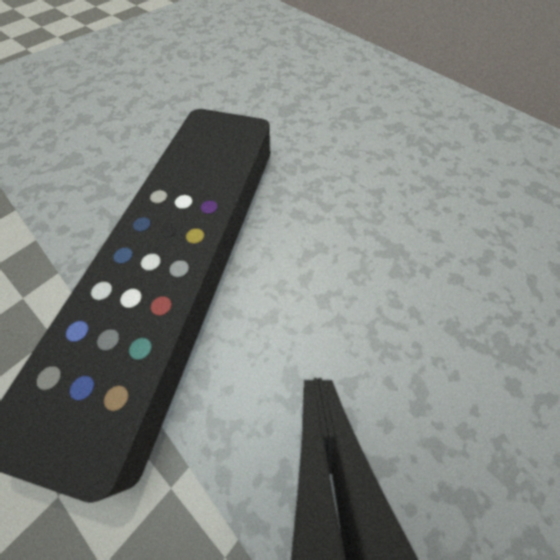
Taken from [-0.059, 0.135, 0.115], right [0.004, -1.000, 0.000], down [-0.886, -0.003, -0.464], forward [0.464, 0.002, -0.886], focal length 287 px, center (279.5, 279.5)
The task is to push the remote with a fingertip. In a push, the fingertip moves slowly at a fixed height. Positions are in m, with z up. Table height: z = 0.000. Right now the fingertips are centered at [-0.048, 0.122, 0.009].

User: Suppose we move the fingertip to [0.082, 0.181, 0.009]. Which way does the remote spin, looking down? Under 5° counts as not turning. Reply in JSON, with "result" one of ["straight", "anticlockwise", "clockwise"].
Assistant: {"result": "anticlockwise"}
